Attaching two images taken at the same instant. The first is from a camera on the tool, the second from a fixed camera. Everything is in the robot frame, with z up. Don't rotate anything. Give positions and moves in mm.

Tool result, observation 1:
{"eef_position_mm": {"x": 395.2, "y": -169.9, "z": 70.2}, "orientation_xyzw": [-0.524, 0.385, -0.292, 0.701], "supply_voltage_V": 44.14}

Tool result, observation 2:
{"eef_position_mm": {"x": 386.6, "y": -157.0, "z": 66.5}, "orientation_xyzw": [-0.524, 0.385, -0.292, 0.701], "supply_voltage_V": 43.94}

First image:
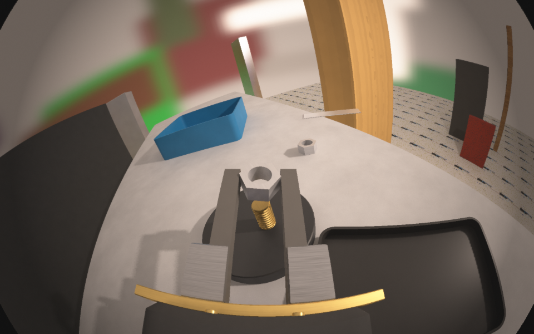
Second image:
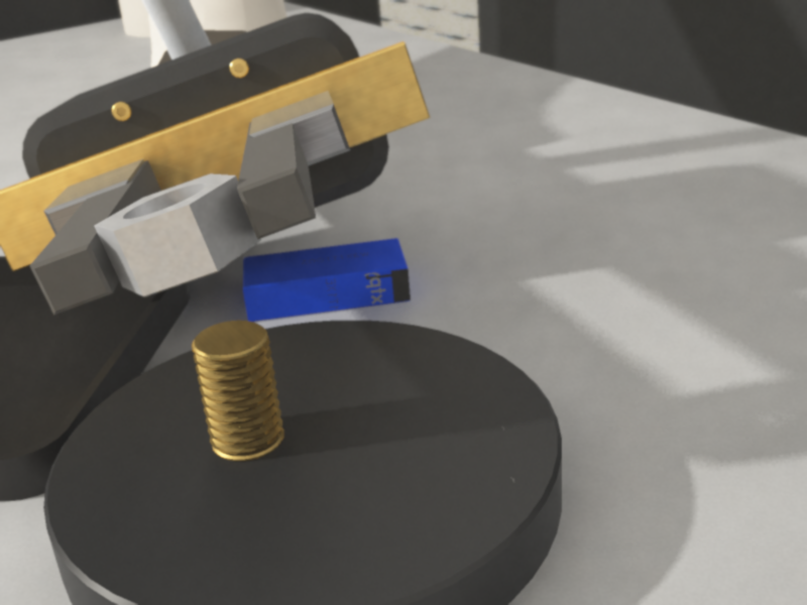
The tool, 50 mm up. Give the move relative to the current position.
{"x": 0.0, "y": 0.0, "z": 50.0}
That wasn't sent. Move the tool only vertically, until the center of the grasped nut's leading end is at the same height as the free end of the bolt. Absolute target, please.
{"x": 386.6, "y": -157.0, "z": 49.5}
